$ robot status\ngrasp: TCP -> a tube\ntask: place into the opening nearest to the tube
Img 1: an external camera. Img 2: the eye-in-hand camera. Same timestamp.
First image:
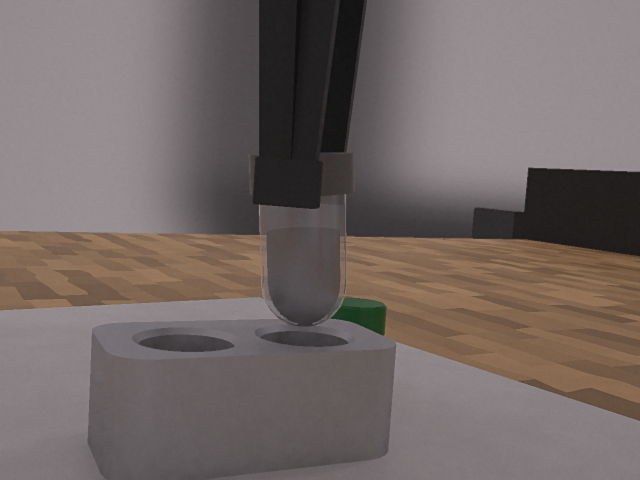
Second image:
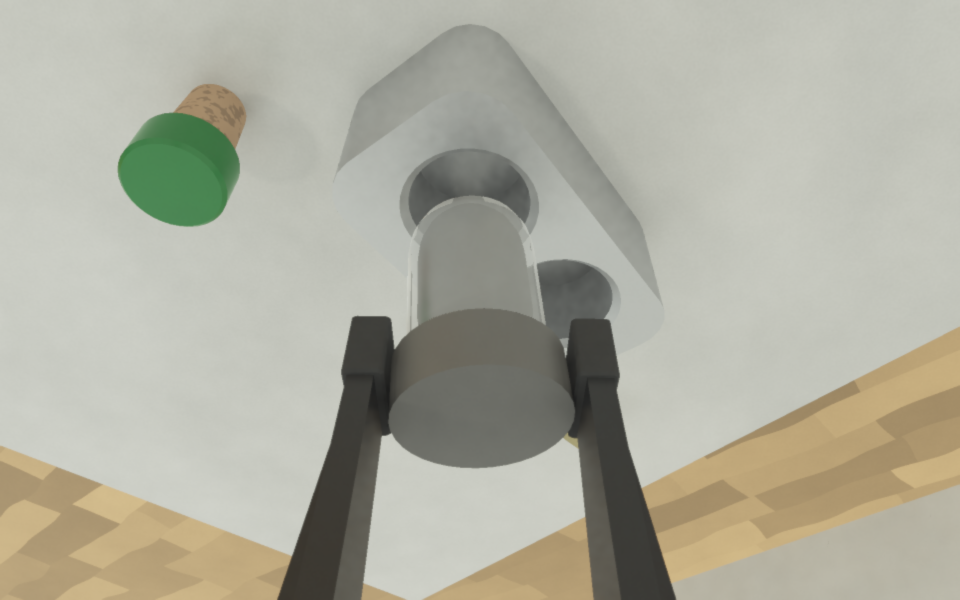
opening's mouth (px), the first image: (304, 334)
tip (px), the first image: (305, 325)
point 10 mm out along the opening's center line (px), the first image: (306, 305)
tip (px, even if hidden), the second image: (468, 218)
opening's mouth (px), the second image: (469, 209)
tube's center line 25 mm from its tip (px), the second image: (473, 294)
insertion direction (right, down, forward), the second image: [0.01, -0.68, 0.73]
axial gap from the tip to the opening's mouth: 3 mm
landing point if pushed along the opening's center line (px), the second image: (469, 210)
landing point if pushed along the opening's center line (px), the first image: (304, 334)

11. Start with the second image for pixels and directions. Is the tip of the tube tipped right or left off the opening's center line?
left

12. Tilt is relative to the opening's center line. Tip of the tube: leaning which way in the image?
Left

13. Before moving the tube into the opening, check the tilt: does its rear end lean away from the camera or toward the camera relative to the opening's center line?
away

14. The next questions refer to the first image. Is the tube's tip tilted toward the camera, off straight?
No.
